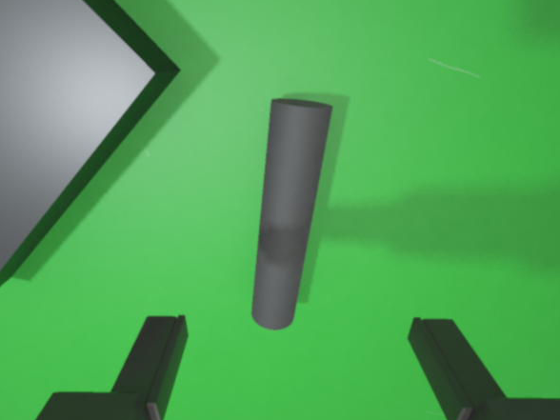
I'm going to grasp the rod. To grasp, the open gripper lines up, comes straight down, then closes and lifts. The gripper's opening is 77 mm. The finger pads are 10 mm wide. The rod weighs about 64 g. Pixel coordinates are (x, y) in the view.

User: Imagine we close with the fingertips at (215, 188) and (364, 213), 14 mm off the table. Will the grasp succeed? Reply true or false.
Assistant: true
